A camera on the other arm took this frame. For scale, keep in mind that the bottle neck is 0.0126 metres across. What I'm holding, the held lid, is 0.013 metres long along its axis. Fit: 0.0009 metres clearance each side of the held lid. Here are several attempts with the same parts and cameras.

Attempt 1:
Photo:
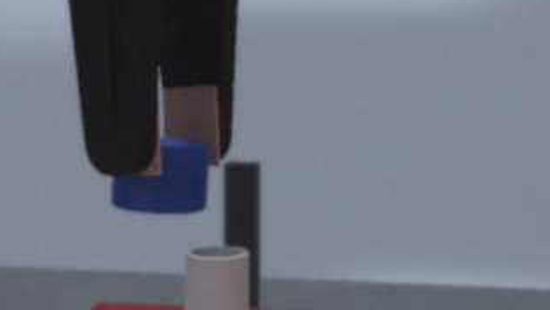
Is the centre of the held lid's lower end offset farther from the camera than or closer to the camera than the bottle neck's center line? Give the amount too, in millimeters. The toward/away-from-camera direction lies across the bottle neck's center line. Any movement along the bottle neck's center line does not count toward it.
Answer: farther, 6 mm
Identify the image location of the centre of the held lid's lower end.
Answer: [158, 205]
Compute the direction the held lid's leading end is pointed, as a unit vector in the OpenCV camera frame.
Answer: [-0.07, 0.99, 0.12]

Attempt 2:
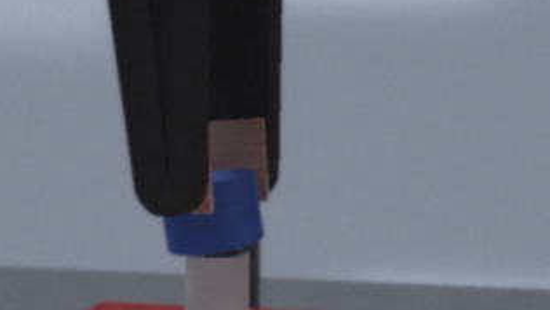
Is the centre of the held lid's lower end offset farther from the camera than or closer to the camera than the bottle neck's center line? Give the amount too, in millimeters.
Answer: 0 mm
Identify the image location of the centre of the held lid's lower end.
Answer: [216, 243]
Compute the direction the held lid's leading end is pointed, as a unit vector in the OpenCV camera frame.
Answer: [0.15, 0.98, 0.10]
